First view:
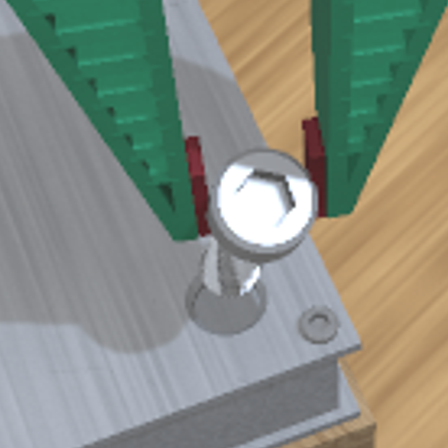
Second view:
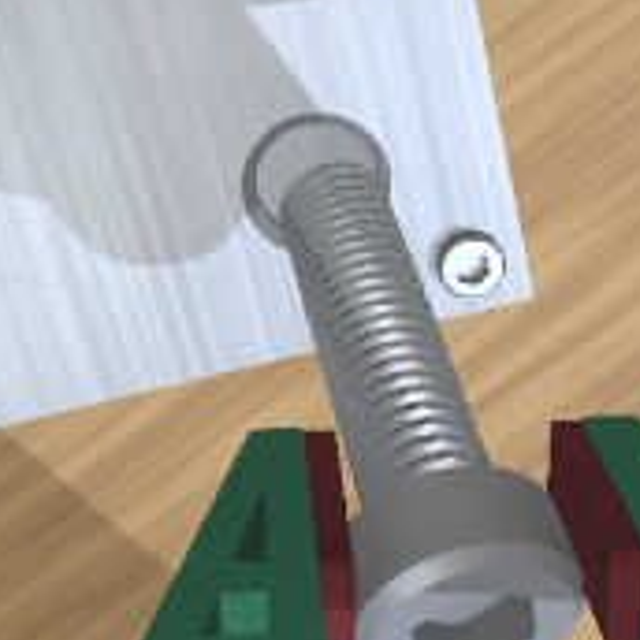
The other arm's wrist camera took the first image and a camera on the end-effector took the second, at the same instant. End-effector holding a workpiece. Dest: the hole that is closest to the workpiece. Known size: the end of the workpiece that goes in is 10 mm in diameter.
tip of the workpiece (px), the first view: [227, 269]
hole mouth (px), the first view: [226, 299]
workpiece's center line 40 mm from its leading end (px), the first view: [260, 207]
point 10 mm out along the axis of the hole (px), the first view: [222, 269]
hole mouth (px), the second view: [316, 185]
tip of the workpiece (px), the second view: [331, 204]
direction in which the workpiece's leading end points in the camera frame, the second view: [-0.17, -0.63, 0.76]
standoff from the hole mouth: 8.2 mm
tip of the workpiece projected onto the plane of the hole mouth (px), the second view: [326, 176]
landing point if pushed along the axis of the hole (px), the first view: [231, 294]
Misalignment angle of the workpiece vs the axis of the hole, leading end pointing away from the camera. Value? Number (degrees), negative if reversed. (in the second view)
-20
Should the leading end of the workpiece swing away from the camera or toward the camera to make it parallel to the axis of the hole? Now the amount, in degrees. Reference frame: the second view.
away, 20 degrees
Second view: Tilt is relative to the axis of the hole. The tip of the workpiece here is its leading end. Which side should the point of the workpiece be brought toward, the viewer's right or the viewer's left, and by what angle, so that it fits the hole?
The viewer's right, 5°
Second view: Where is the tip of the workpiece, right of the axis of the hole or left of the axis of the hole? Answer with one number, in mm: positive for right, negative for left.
1.1
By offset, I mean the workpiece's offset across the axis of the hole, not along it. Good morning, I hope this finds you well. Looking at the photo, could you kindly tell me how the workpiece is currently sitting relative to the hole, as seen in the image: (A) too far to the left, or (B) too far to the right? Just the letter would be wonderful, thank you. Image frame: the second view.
B
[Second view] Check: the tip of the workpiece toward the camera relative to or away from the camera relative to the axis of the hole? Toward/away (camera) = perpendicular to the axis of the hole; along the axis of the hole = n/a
toward
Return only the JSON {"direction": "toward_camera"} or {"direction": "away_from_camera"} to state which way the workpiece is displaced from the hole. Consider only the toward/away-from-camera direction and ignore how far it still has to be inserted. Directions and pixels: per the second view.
{"direction": "toward_camera"}
